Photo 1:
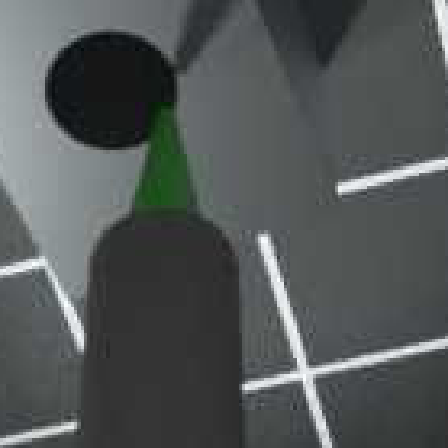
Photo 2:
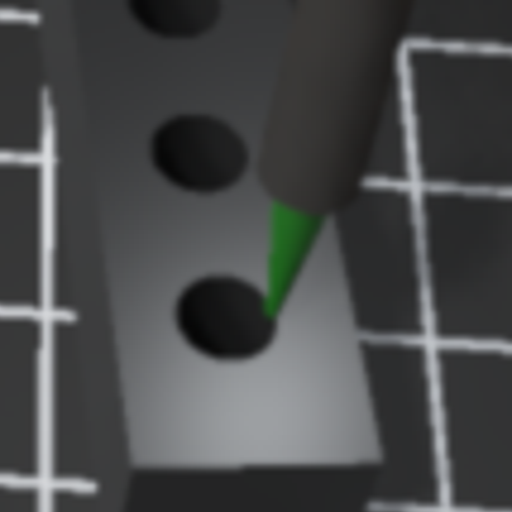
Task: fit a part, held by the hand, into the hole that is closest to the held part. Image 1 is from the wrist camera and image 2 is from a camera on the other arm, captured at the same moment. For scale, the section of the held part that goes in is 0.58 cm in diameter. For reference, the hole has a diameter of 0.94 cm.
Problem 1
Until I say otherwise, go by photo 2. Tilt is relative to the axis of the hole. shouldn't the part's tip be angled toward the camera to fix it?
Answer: no
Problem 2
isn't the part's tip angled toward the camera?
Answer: yes
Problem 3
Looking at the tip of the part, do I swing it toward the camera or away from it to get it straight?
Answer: Away
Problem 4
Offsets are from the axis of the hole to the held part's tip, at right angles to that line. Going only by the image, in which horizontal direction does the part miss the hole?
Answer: Rightward
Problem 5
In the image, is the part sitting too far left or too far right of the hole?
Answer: Right
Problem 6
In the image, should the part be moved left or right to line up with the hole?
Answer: Left
